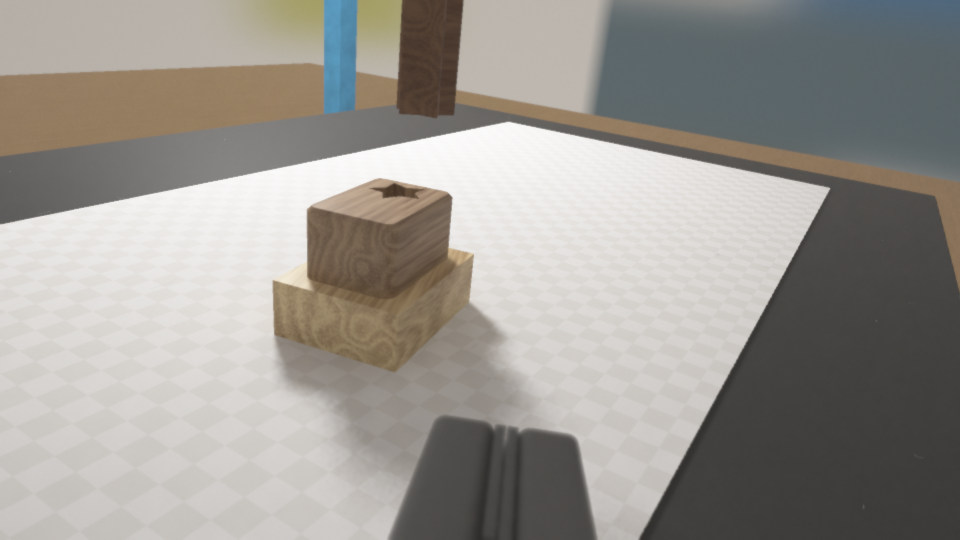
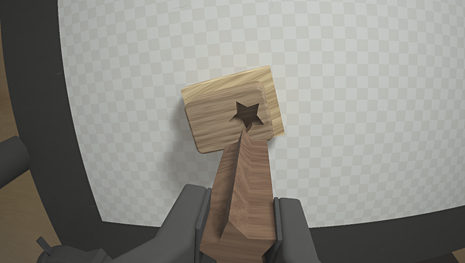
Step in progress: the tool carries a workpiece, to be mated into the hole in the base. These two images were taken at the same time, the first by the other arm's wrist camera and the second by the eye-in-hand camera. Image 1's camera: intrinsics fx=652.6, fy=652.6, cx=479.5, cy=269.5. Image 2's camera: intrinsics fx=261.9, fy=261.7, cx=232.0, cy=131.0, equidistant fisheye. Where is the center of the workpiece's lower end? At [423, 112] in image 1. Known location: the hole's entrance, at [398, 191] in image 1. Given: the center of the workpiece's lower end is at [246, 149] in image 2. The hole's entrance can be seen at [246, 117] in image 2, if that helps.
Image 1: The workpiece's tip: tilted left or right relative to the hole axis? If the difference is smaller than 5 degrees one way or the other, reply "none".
none

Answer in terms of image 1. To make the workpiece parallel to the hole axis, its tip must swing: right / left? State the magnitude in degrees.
0.3 degrees right

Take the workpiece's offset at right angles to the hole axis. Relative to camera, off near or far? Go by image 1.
Near

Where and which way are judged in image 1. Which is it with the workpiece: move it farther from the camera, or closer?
Move it farther from the camera, 5 mm.

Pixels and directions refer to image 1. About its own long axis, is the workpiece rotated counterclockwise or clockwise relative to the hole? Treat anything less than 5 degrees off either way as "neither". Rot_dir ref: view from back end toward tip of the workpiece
Clockwise

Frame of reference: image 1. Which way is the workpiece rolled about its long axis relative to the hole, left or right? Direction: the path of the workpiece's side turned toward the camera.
Left
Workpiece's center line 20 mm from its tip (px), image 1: [426, 62]
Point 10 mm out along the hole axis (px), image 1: [399, 169]
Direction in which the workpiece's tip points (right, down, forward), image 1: [-0.10, 0.93, 0.36]
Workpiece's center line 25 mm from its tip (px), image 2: [245, 168]
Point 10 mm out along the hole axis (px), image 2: [245, 121]
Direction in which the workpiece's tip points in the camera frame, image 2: [0.08, -0.30, 0.95]
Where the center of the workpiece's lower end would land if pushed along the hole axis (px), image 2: [249, 130]
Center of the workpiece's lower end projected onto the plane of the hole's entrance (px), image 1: [418, 195]
